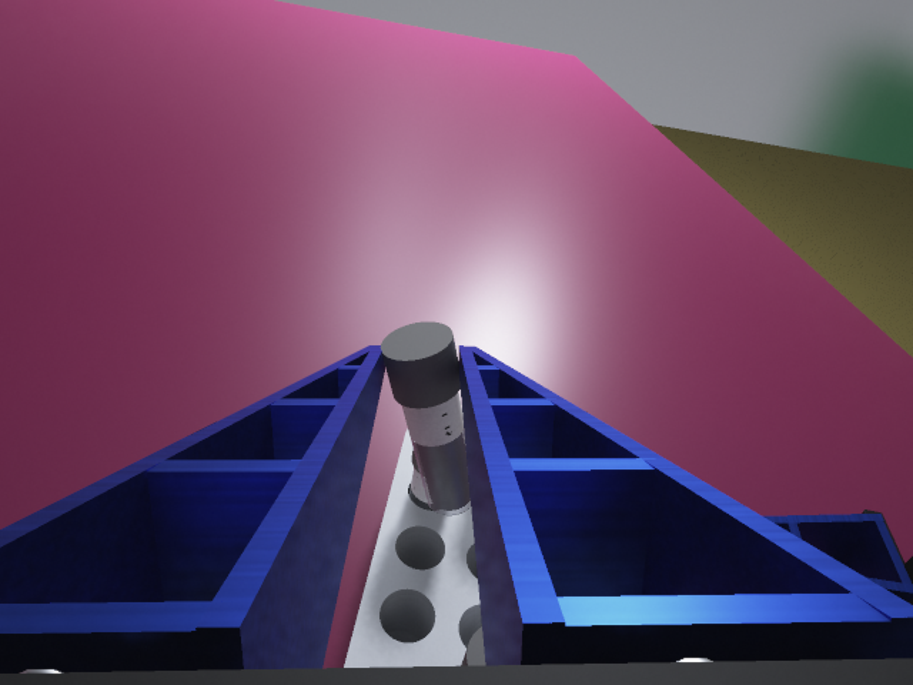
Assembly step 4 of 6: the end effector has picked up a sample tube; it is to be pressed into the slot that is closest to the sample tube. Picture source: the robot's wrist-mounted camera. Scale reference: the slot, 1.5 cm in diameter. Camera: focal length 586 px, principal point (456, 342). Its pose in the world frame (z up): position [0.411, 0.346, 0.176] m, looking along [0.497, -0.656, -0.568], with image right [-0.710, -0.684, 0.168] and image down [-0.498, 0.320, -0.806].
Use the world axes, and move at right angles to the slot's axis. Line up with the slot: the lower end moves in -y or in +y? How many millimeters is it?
+y, 0.8 mm
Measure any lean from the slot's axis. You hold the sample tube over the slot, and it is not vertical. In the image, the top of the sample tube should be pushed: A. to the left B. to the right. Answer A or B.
B
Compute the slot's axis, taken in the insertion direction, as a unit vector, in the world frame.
[0.00, 0.00, -1.00]
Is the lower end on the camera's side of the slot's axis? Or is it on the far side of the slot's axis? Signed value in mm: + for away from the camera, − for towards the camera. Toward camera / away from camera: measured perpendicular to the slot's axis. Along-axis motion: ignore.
-3.0
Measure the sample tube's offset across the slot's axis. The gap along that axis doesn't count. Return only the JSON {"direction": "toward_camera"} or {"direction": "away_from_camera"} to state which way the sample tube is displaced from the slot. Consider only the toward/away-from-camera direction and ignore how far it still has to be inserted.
{"direction": "toward_camera"}
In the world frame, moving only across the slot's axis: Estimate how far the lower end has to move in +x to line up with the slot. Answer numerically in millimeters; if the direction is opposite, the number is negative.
6.5
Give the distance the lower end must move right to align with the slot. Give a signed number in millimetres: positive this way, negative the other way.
-5.8
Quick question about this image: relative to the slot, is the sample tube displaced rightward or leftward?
It's displaced rightward.
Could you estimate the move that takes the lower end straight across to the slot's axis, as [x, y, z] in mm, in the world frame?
[6.5, 0.8, 0.0]
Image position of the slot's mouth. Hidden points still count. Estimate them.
(420, 547)
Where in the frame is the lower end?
(453, 497)
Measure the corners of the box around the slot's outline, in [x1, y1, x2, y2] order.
[395, 526, 445, 569]
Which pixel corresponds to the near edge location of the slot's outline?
(415, 569)
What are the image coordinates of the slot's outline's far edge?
(425, 526)
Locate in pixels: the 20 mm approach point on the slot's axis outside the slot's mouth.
(430, 503)
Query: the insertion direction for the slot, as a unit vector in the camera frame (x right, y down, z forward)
[-0.17, 0.81, 0.57]
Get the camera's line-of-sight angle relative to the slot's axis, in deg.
36°
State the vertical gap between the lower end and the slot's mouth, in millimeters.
28.0 mm
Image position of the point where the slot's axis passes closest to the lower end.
(434, 484)
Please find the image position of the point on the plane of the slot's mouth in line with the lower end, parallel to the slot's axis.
(437, 560)
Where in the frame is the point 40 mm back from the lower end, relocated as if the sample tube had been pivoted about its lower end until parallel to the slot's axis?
(482, 381)
